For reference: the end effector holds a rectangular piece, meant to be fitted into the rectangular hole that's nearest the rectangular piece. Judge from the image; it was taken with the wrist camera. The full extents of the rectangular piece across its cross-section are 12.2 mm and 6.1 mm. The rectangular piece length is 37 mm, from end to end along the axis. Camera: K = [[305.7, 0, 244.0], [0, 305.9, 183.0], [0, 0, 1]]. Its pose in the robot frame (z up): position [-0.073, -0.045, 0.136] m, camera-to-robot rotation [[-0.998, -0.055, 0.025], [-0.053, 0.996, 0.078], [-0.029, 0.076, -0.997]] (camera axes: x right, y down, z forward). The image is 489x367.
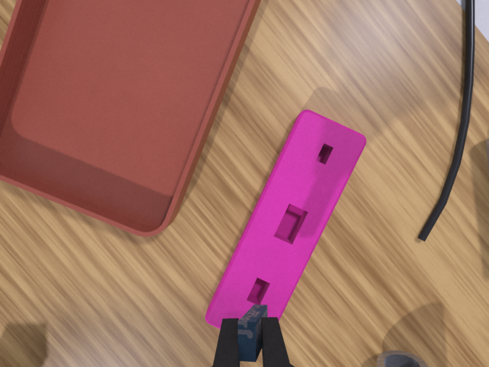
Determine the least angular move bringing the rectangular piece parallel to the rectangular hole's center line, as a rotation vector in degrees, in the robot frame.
[-17, -10, 0]

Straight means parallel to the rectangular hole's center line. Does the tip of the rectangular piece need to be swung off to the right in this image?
No.

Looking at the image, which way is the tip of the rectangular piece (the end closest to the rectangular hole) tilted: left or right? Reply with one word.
right

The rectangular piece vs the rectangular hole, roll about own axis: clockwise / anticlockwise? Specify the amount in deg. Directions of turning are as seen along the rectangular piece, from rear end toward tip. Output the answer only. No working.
anticlockwise, 27°

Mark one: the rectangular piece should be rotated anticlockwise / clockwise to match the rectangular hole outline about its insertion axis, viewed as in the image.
clockwise

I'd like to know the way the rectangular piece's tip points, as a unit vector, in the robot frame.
[-0.17, 0.29, -0.94]

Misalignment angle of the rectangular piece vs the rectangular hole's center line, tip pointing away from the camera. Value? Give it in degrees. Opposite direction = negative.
18

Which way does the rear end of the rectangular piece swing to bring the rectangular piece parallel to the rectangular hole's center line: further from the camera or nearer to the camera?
further

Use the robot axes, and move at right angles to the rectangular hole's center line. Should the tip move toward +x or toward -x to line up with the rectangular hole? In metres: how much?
+x, 0.001 m
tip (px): (260, 319)
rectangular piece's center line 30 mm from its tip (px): (250, 335)
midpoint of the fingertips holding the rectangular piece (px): (250, 330)
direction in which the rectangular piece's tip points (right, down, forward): [0.18, 0.23, 0.96]
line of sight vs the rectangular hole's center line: 24°
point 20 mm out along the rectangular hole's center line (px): (259, 309)
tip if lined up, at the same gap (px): (259, 318)
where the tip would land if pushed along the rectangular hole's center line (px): (259, 292)
